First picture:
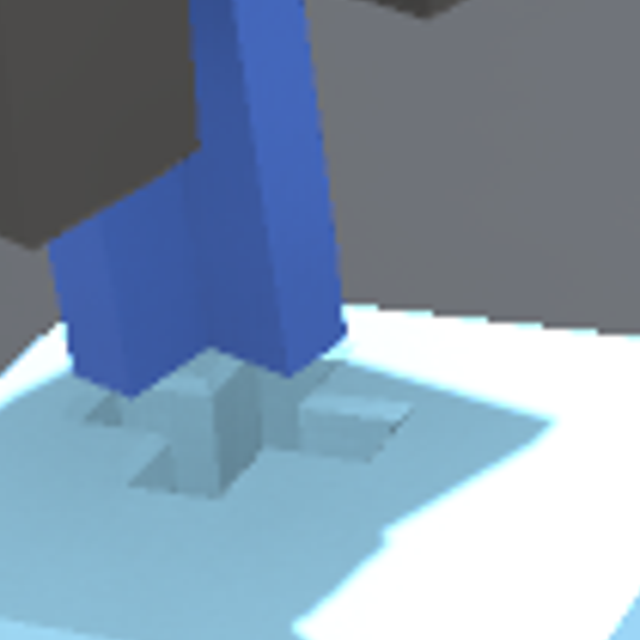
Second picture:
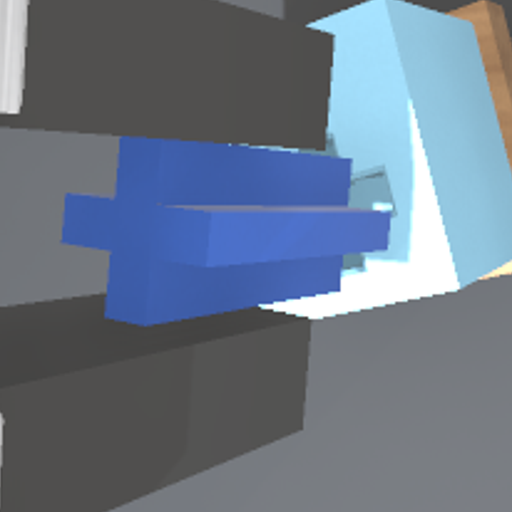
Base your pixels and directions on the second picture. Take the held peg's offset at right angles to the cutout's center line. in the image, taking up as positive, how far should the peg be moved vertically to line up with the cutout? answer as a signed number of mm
+2.3 mm
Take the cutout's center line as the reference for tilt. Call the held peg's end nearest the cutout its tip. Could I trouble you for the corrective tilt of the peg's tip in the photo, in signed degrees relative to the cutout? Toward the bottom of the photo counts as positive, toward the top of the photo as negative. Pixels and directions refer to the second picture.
-6°
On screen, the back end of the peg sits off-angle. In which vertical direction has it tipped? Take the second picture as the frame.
Up
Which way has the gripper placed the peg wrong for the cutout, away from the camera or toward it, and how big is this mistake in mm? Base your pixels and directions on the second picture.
Toward the camera, 2.5 mm.
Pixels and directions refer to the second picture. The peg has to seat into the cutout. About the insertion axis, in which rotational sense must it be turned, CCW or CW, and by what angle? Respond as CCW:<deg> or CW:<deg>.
CCW:19
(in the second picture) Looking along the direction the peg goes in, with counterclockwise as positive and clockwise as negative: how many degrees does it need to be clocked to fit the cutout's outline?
19°
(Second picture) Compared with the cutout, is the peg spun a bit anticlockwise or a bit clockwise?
clockwise
